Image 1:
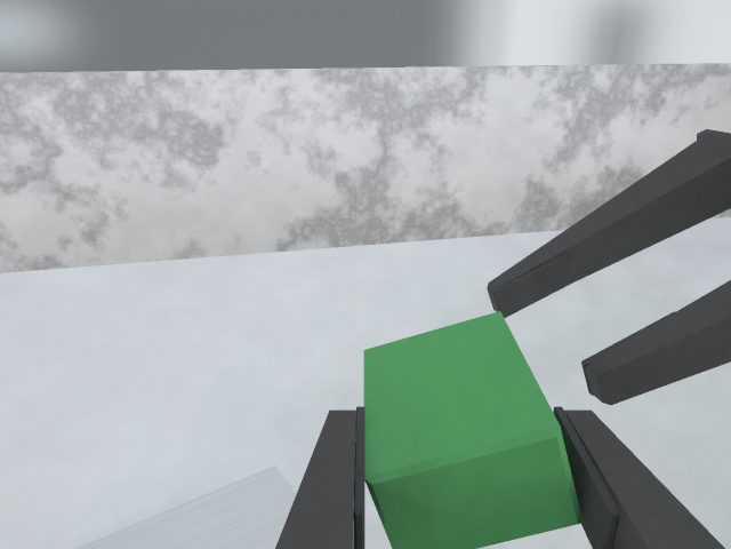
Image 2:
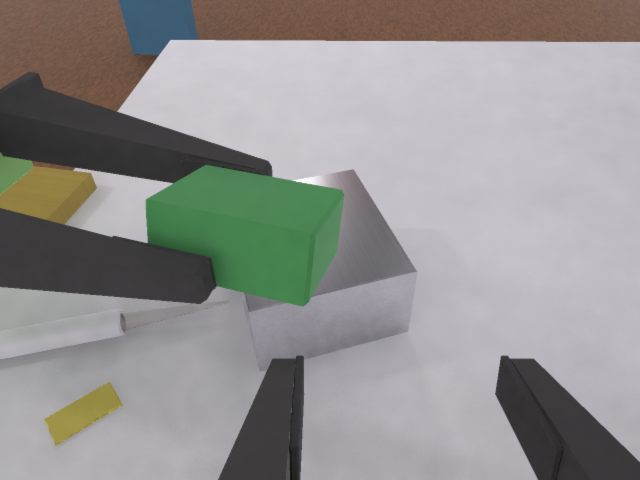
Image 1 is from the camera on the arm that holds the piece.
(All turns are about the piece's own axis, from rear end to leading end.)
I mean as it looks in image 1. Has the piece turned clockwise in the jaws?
no
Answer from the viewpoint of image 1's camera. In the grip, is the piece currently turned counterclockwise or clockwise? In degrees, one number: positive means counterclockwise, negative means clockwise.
17.9
